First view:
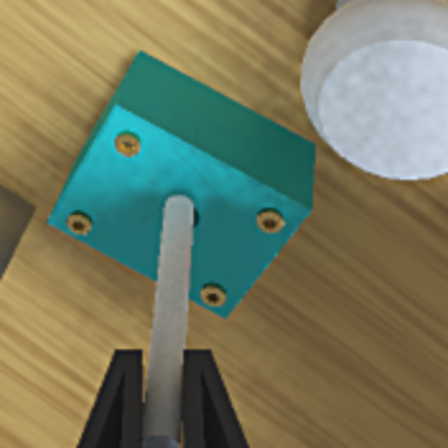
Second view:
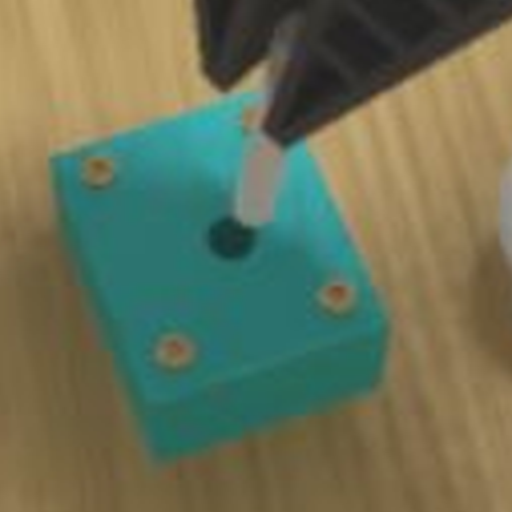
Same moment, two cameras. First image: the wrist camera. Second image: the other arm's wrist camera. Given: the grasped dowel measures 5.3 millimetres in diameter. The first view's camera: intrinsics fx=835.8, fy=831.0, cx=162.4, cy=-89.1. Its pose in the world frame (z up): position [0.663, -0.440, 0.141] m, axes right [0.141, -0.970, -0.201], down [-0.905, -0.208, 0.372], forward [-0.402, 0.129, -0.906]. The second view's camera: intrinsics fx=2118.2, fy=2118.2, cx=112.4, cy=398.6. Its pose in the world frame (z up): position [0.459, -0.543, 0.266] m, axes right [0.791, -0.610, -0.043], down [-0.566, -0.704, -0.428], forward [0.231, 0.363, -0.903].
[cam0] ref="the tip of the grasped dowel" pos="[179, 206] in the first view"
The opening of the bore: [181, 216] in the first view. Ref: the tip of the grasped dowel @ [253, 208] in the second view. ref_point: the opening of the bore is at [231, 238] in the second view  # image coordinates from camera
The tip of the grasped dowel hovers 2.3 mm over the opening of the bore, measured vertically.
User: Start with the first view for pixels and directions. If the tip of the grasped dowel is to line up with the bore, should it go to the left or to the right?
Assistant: Right
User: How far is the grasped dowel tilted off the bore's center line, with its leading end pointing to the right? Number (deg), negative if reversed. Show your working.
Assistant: Leading end at [179, 206]
30 mm back along its center line: [167, 347]
If it were straight, that would be at [142, 344]
The difference has a component of 25.0 px to the right
At about 6.72 px/mm, that's 25.0 / 6.72 = 3.7 mm
Its tail end leans asin(3.7 / 30) = 7° that way, so its leading end points to the left
=> -7
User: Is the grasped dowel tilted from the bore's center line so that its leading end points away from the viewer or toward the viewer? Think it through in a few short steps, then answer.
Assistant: Leading end at [179, 206]
30 mm back along its center line: [167, 347]
If it were straight, that would be at [142, 344]
The difference has a component of 3.8 px toward the viewer
At about 4.67 px/mm, that's 3.8 / 4.67 = 0.8 mm
Its tail end leans asin(0.8 / 30) = 2° that way, so its leading end points away from the viewer
=> Away
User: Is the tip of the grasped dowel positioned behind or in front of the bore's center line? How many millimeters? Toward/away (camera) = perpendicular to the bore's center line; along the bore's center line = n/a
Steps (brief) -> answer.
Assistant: The first view: leading end at [179, 206], bore at [181, 216]
The second view: leading end at [253, 208], bore at [231, 238]
Let g be the gap along the axis, d the offset away from the first view's camera, and s the offset to the right in the first view
s ≈ -0.9 mm
In the first view it looks -1.4 mm out along the axis: 0.69 g + 0.73 d = -1.4
In the second view it looks 3.9 mm out along the axis: 0.49 g - 0.52 d - 0.69 s = 3.9
Solving: g = 2.3 mm, d = -4.1 mm
=> 4.1 mm in front
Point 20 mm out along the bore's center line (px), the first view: [160, 300]
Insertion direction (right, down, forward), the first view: [0.20, -0.37, 0.91]
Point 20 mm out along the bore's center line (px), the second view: [232, 158]
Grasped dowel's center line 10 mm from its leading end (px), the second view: [261, 174]
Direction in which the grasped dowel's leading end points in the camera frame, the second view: [-0.05, 0.35, 0.94]
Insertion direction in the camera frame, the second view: [0.04, 0.43, 0.90]
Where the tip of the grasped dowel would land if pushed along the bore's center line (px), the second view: [252, 217]
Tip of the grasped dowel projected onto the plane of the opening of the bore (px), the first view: [181, 198]
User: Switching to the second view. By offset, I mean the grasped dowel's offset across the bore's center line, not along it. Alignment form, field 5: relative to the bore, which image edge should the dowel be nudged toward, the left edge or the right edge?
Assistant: Left edge
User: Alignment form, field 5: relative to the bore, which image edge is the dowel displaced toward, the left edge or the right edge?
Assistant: Right edge
